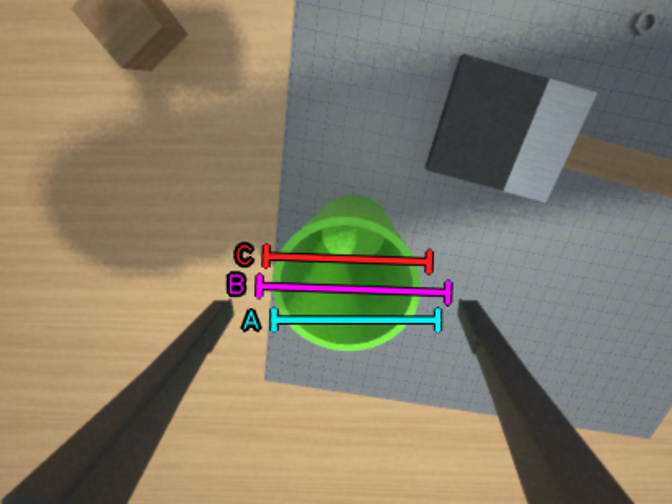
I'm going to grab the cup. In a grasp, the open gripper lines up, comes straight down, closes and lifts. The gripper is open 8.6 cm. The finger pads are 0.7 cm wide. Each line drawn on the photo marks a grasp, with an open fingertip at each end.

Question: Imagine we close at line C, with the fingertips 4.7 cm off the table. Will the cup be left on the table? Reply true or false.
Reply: false
